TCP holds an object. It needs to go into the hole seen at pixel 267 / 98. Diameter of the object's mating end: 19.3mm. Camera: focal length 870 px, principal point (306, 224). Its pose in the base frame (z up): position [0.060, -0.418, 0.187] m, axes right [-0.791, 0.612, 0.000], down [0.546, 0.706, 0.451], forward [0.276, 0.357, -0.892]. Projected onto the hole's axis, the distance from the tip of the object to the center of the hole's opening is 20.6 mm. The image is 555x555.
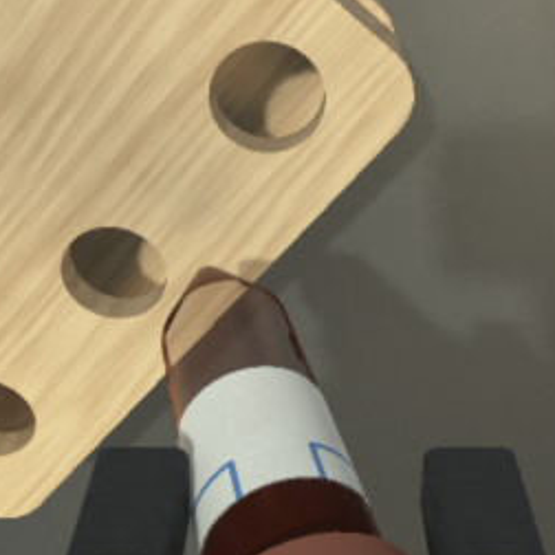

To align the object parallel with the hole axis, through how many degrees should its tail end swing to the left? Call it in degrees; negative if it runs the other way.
14
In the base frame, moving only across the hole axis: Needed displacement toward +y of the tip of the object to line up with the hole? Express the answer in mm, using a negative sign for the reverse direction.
-13.3
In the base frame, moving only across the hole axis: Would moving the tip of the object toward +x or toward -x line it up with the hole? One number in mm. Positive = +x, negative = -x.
-22.1
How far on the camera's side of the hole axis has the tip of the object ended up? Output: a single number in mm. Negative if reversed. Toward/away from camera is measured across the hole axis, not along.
-25.4
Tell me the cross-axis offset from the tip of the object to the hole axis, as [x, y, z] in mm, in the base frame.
[-22.1, -13.3, 0.0]
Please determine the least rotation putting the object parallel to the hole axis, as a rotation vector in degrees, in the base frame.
[9, 11, 0]
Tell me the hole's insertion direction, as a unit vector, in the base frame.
[0.00, 0.00, -1.00]
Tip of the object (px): (208, 278)
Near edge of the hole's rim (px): (277, 41)
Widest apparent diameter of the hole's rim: 117 px
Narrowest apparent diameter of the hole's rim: 111 px
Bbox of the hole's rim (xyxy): [208, 40, 325, 153]
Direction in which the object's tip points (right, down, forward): [-0.25, -0.44, 0.86]
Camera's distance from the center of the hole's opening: 15.3 cm
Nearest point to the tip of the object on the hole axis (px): (261, 142)
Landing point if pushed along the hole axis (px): (219, 222)
